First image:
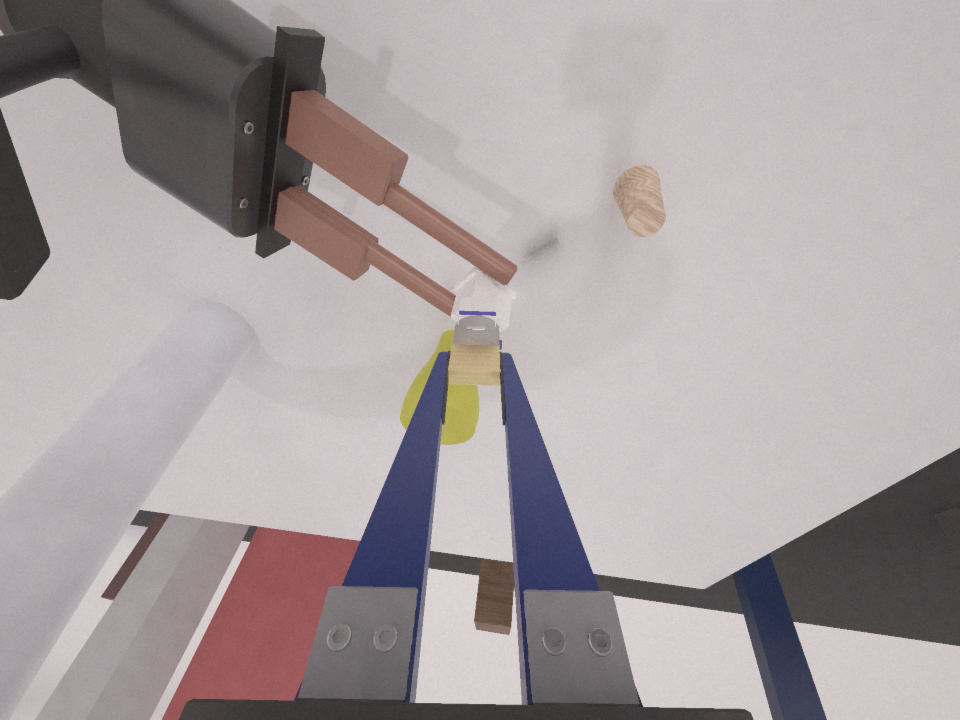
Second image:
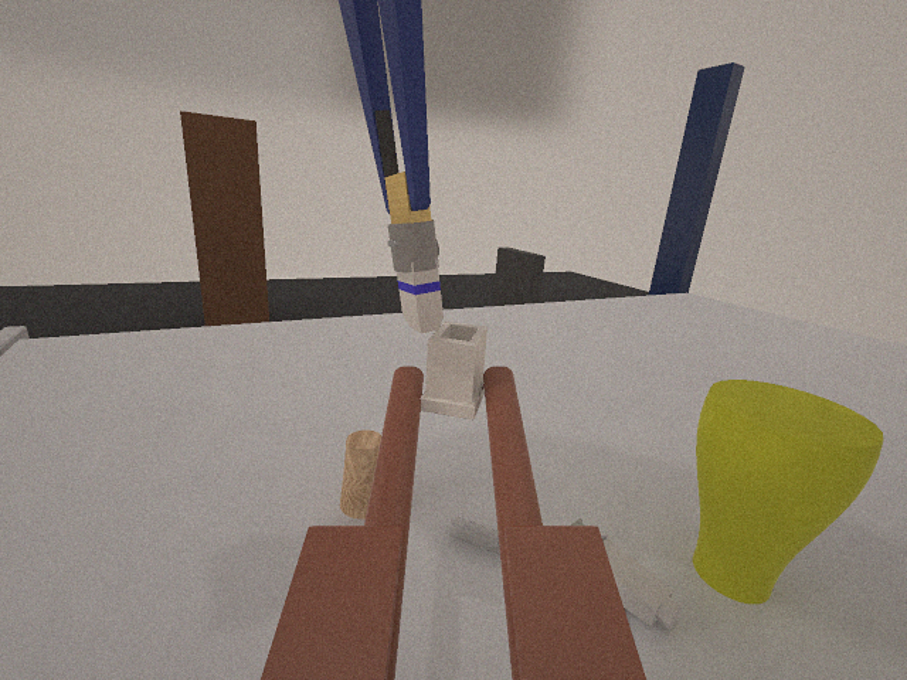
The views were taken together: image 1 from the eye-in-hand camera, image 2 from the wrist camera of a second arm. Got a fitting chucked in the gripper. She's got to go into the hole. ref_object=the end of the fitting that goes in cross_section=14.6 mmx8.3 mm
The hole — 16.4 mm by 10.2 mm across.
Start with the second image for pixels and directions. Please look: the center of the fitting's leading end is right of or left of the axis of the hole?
left
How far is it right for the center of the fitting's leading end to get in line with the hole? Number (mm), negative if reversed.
11.9
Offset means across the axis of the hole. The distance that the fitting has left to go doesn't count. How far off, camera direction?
6.1 mm too close to the camera.
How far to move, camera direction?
6.1 mm away from the camera.
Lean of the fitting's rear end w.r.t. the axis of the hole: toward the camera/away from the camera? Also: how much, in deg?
away, 1°
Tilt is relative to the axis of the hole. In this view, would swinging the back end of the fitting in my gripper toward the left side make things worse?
Yes
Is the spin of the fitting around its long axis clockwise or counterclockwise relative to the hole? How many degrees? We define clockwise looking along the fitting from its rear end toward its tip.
counterclockwise, 40°
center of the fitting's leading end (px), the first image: (478, 303)
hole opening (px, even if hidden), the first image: (479, 322)
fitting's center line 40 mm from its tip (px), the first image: (474, 363)
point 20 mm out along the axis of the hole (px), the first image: (473, 354)
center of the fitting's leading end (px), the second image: (423, 328)
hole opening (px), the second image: (459, 331)
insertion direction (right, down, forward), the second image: [-0.06, 0.95, 0.32]
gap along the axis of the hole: 2.5 mm
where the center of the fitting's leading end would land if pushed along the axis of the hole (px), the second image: (423, 335)
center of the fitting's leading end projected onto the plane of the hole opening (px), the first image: (479, 299)
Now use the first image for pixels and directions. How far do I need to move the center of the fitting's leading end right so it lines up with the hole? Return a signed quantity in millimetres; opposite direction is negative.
2.0
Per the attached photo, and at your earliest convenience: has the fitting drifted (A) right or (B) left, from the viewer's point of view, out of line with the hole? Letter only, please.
B
